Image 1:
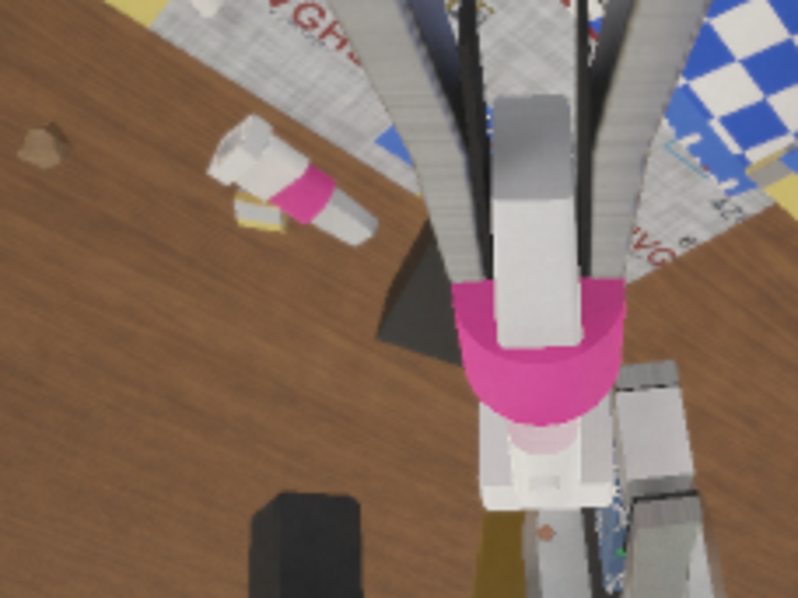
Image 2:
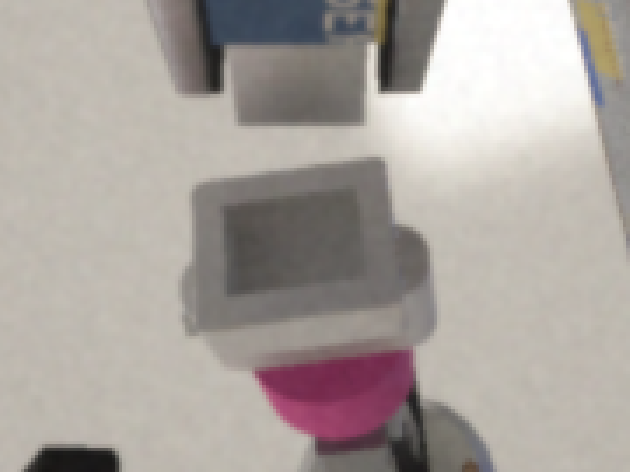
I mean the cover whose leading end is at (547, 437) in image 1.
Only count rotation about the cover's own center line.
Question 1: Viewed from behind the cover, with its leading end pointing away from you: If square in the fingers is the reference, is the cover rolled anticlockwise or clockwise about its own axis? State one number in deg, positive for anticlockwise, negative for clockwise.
0.0
